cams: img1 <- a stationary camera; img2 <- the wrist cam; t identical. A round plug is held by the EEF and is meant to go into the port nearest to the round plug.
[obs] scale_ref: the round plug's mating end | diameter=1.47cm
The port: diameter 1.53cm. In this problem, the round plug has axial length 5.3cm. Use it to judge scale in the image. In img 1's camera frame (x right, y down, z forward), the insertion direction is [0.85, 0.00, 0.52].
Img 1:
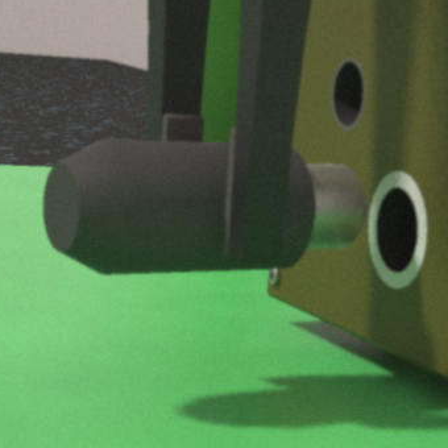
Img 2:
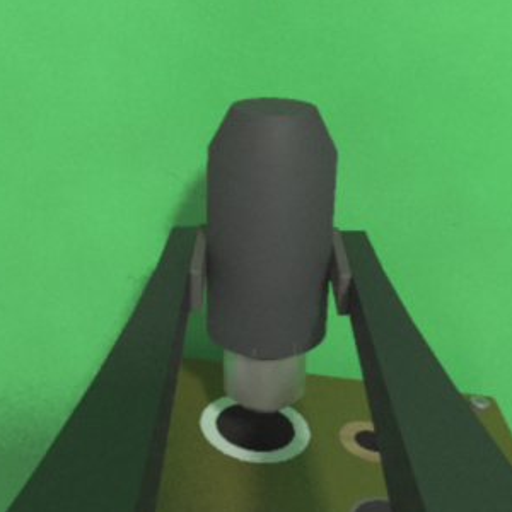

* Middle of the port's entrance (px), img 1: (396, 229)
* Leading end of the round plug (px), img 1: (350, 206)
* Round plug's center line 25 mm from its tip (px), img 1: (223, 207)
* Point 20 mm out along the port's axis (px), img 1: (295, 229)
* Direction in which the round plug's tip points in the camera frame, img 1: [0.79, -0.01, 0.62]
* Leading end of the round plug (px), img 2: (263, 395)
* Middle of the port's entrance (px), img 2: (255, 426)
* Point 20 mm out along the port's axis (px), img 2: (270, 334)
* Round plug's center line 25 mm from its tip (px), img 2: (268, 269)
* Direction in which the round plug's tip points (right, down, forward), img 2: [-0.02, 0.94, 0.34]
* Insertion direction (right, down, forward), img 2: [-0.14, 0.93, 0.33]
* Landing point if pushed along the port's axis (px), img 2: (256, 439)
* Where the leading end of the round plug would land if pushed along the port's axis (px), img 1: (397, 207)
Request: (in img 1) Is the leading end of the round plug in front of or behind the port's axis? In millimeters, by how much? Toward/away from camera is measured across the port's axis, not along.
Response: 0.3 mm in front
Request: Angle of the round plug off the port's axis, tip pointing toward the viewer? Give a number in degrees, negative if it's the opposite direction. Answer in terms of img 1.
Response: -6
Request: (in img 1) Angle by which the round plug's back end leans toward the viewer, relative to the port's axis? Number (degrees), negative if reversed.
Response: 6
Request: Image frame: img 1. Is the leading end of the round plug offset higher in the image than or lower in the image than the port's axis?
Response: Higher
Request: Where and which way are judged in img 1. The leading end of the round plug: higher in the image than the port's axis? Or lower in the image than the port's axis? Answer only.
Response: Higher
